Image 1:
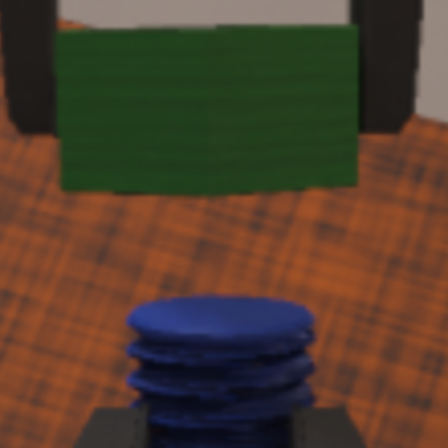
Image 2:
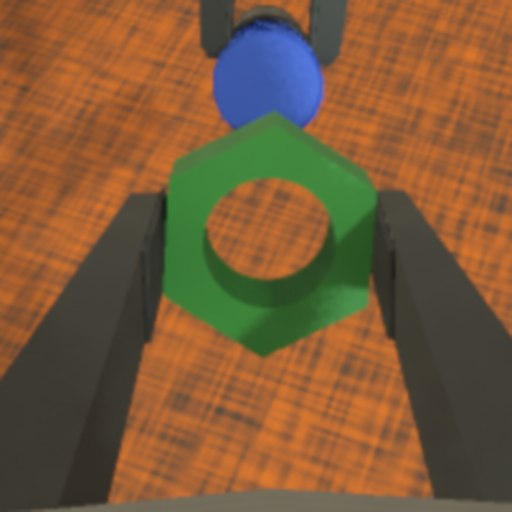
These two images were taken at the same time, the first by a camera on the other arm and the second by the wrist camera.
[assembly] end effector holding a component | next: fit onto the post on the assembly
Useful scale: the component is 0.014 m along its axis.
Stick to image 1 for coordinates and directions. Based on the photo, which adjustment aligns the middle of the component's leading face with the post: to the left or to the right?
right
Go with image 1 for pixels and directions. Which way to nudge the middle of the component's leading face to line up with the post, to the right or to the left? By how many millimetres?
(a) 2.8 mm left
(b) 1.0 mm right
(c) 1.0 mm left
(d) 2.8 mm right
b
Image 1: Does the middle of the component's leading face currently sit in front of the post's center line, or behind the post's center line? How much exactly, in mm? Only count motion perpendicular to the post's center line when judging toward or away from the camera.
behind, 17.2 mm
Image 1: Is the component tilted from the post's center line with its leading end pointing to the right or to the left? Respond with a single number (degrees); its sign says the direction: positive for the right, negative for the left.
1
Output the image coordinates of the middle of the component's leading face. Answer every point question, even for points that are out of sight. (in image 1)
(209, 182)
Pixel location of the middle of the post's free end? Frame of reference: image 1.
(221, 311)
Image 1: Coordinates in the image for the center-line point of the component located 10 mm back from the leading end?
(207, 68)
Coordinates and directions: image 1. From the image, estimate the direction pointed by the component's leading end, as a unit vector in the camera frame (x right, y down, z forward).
[0.02, 0.98, 0.18]
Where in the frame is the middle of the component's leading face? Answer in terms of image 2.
(267, 219)
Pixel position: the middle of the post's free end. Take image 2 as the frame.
(267, 86)
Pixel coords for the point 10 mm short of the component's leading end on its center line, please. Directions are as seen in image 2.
(268, 237)
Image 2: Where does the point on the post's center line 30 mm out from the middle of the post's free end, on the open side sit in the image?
(268, 107)
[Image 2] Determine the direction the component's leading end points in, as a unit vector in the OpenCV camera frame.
[-0.04, -0.18, 0.98]
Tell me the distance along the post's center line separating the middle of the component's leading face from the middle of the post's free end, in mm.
8.5 mm
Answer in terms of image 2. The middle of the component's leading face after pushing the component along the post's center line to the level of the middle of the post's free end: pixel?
(267, 208)
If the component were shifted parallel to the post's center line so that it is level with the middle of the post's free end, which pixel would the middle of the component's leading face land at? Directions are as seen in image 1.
(210, 275)
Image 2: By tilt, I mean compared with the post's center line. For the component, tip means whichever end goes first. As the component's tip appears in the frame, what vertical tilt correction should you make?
Tip tilted down
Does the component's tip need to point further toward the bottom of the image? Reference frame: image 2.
Yes
